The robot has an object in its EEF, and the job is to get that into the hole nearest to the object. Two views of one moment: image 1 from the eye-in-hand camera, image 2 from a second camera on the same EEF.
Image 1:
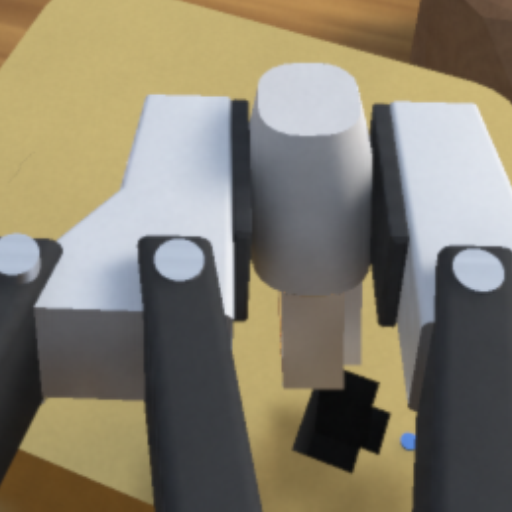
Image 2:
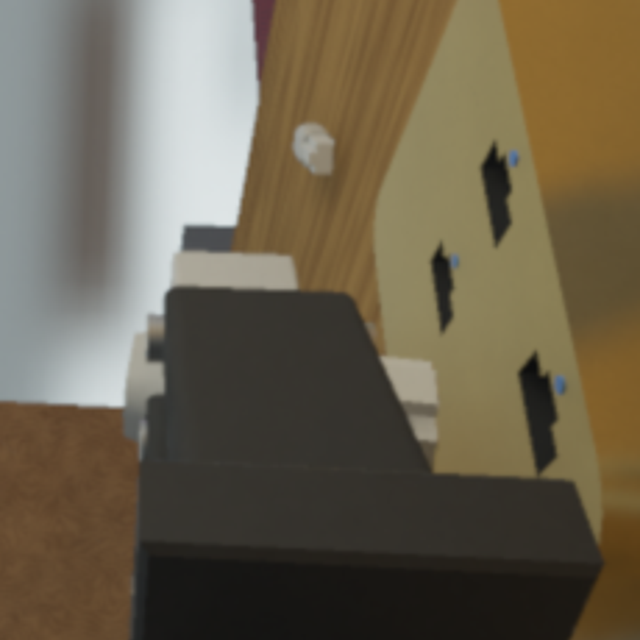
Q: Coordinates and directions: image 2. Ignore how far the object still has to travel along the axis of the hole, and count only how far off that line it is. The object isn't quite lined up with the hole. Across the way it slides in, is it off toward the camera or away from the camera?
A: away
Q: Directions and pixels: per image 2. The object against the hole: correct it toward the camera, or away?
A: toward the camera
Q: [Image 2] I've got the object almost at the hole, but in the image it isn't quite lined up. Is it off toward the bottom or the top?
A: bottom
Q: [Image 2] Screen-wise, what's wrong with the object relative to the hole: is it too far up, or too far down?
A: It's too far down on the screen.
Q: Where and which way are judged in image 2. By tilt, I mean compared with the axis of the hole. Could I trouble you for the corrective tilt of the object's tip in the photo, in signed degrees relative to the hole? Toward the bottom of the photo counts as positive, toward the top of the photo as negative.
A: -4.2°
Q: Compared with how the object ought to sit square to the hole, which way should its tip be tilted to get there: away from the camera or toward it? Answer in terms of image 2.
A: Away from the camera
